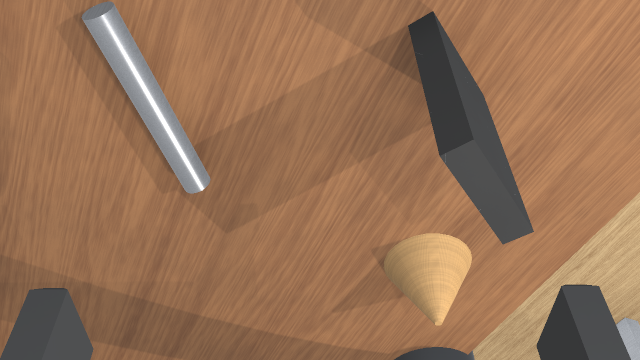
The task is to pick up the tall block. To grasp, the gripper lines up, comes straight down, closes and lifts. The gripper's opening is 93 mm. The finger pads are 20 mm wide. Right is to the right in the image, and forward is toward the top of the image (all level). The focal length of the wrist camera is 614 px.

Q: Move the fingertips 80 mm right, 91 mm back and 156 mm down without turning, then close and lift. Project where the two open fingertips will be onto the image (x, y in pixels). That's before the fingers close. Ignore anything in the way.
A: (383, 159) and (573, 158)

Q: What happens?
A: It's held firmly, and lifts cleanly.
